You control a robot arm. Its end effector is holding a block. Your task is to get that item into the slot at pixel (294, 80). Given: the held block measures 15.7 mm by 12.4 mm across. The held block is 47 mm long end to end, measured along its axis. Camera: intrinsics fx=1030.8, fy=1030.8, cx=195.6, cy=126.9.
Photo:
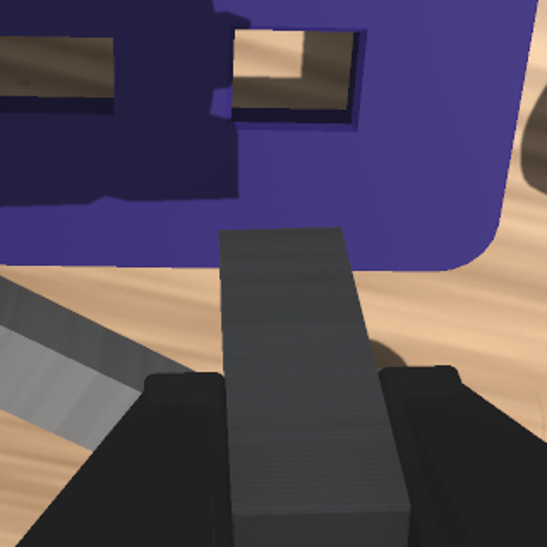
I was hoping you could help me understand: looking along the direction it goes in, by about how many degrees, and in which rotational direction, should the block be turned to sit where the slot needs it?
3° clockwise
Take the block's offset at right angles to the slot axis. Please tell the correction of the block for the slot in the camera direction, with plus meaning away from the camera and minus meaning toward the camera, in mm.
-16.1 mm
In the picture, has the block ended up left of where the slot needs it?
Yes
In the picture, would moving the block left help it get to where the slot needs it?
No
